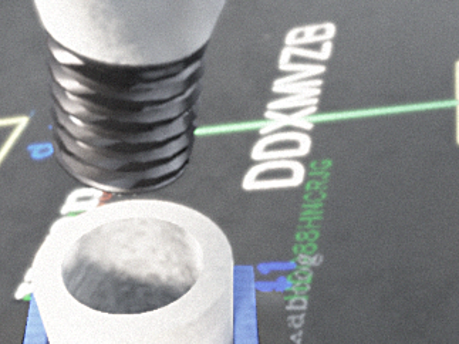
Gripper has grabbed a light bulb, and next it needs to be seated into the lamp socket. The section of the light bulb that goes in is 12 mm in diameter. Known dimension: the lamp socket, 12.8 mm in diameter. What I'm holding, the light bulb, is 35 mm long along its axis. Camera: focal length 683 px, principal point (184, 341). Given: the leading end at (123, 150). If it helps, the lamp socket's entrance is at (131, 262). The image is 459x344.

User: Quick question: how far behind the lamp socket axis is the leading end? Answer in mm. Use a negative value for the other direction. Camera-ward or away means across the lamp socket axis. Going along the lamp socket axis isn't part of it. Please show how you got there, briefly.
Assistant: Leading end at (123, 150), lamp socket at (131, 262)
Gap along the axis ≈ 8.7 mm
Pushed straight in, it lands at (134, 229)
Its miss has a component of 32.1 px away from the viewer
Scale that way ≈ 7.17 px/mm
Offset = 32.1 / 7.17 = 4.5 mm
=> 4.5
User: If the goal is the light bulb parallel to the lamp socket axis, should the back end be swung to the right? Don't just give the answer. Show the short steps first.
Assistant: Leading end at (123, 150)
10 mm back along its center line: (127, 40)
If it were straight, that would be at (105, 32)
The difference has a component of 20.0 px to the right
At about 13.71 px/mm, that's 20.0 / 13.71 = 1.5 mm
Its back end leans asin(1.5 / 10) = 9° that way, so its leading end points to the left
=> no
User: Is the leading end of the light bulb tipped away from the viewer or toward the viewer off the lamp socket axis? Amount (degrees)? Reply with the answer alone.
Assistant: 7° away
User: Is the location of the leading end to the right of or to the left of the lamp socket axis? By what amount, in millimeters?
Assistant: 0.7 mm right
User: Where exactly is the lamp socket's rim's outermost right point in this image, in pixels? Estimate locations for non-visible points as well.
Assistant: (202, 252)
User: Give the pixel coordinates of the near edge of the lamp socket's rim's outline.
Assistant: (139, 313)
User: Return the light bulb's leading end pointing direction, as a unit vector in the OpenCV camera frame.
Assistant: [-0.10, 0.57, 0.82]
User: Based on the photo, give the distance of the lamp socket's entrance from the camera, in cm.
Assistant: 6.2 cm
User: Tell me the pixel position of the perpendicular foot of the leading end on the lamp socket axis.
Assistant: (119, 182)
